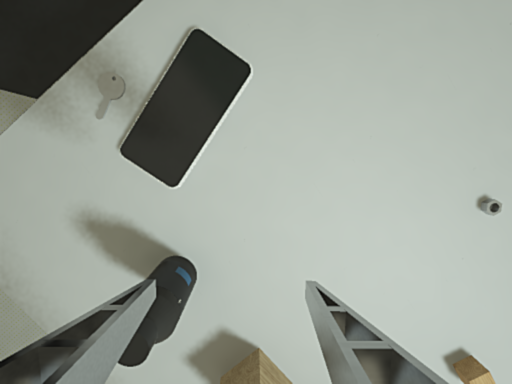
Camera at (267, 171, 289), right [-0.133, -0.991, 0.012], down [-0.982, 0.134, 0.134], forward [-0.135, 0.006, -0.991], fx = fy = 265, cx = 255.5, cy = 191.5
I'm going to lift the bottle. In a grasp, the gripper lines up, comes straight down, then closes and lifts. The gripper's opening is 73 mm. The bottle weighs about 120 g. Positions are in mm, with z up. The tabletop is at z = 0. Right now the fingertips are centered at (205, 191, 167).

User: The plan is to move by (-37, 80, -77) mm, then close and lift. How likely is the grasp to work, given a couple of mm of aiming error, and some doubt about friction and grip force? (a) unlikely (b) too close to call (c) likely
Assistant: a

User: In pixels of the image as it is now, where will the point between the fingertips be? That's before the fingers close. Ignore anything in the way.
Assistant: (146, 297)

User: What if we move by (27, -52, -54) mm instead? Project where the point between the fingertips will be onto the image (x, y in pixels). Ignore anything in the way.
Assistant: (307, 201)

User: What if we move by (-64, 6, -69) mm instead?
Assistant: (243, 322)

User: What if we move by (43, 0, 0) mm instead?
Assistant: (217, 202)

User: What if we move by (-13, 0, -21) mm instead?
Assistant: (237, 291)
